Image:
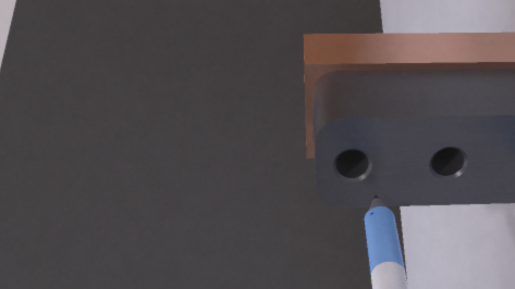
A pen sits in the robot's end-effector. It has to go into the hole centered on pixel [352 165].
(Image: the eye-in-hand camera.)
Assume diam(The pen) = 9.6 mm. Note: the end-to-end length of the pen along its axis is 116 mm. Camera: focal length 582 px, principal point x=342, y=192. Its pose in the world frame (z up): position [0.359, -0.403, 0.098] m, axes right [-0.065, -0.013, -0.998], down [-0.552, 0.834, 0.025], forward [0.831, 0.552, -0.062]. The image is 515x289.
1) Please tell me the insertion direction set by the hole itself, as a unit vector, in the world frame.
[1.00, 0.00, 0.00]
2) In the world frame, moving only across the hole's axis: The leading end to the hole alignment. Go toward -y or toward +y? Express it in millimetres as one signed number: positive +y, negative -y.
-10
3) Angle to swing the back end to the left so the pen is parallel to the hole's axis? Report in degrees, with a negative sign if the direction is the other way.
-1.5
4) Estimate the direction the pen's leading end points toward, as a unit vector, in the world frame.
[1.00, 0.00, -0.03]
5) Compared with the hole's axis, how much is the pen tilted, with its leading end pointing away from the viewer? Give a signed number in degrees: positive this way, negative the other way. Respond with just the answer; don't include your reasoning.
0.3
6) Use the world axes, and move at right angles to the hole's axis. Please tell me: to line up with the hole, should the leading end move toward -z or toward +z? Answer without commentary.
+z
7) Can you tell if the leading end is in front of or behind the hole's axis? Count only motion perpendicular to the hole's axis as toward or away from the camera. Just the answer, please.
Behind
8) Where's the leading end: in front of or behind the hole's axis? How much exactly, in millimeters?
Behind, 11 mm
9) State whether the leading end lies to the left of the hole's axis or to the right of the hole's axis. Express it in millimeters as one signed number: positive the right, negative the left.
6
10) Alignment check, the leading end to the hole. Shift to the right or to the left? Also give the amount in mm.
Left, 6 mm
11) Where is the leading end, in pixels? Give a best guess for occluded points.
x=375, y=196
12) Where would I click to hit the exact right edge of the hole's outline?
x=369, y=162
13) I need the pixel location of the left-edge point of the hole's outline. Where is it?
x=336, y=168
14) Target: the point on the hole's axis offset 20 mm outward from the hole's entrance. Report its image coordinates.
x=357, y=199
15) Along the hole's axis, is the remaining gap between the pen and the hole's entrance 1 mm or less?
No
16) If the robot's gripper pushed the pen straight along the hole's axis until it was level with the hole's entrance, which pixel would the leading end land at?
x=374, y=190
